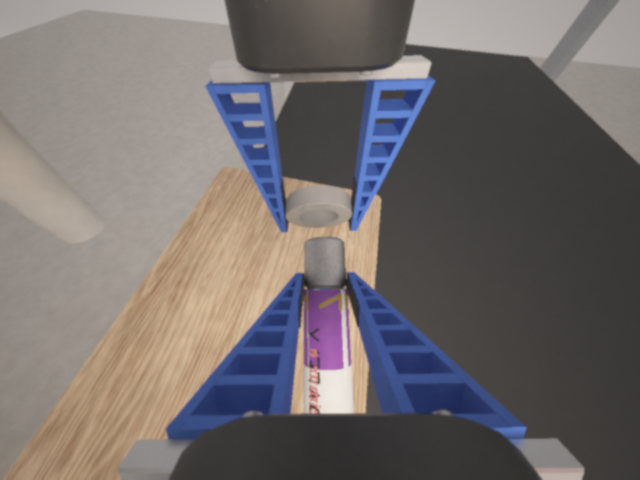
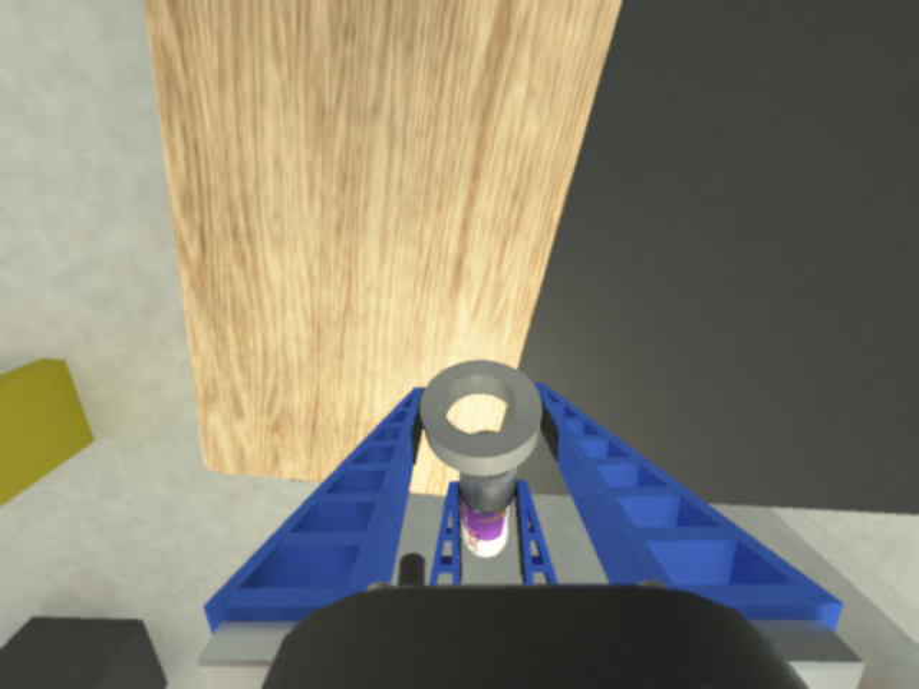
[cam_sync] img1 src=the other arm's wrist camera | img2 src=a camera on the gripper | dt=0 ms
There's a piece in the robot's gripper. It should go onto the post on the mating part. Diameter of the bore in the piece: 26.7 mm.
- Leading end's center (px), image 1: (318, 217)
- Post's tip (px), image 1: (324, 240)
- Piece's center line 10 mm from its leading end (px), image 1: (318, 203)
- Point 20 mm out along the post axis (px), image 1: (323, 210)
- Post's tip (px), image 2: (487, 454)
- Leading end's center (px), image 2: (480, 421)
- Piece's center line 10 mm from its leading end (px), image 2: (479, 405)
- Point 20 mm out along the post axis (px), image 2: (488, 428)
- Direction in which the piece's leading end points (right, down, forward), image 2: [0.08, 0.76, 0.65]
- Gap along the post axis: 17 mm
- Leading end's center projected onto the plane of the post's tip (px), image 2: (480, 443)
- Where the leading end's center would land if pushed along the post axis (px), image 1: (319, 242)
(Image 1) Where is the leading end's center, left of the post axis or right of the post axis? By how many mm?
3 mm left
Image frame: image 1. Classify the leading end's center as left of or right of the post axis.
Left
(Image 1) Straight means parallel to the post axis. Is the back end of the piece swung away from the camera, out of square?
Yes
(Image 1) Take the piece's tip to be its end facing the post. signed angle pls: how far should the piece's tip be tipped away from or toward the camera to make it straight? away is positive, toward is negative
+3°
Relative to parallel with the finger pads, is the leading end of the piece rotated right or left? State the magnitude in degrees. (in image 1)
1° right
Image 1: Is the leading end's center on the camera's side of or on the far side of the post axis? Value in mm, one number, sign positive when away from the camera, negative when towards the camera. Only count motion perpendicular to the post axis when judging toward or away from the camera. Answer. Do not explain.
5
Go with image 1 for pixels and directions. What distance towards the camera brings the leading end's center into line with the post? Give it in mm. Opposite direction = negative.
5
